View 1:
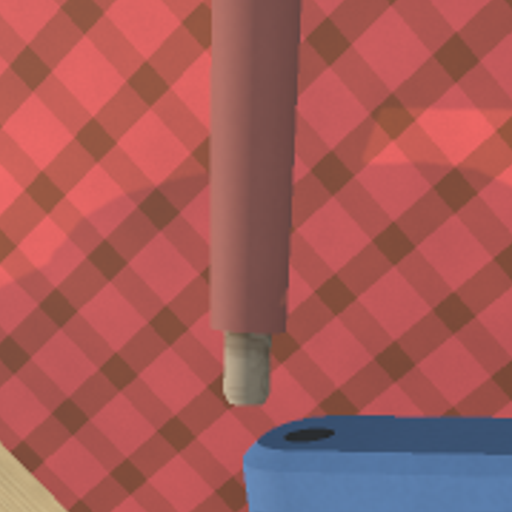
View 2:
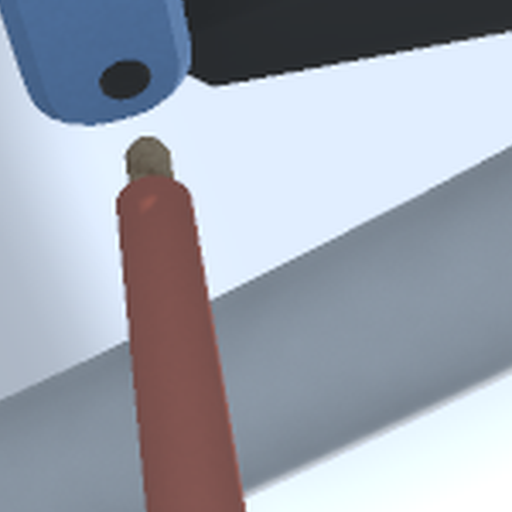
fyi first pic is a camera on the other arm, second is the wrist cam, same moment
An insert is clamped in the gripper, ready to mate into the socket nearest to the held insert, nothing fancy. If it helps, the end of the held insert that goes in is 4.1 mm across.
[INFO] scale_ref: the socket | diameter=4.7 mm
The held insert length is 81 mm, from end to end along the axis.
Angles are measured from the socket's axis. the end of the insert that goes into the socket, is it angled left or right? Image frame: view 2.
right
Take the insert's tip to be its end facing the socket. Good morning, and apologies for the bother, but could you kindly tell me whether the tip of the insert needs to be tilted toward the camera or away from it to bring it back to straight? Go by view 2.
Toward
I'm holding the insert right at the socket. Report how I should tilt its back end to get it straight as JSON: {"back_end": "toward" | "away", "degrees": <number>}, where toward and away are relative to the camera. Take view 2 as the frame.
{"back_end": "away", "degrees": 6}
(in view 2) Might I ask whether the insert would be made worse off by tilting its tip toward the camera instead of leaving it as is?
No
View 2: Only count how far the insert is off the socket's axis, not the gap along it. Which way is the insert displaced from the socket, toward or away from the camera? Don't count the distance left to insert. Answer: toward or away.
away
